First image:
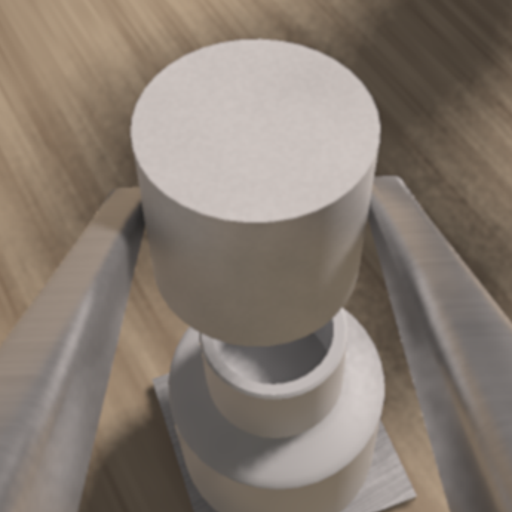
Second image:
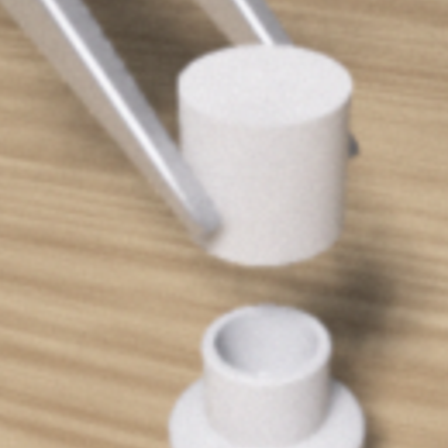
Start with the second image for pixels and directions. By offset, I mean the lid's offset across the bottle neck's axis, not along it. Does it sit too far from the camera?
Yes.
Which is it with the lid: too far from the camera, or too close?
Too far from the camera, 3 mm.
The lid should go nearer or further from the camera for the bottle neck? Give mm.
Nearer, 3 mm.
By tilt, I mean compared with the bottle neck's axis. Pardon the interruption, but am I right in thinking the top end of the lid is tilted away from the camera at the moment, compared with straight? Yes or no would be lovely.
No
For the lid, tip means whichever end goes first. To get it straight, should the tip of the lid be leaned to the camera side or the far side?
Lean it 3° to the camera side.
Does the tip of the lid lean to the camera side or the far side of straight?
It leans to the far side, by 3°.
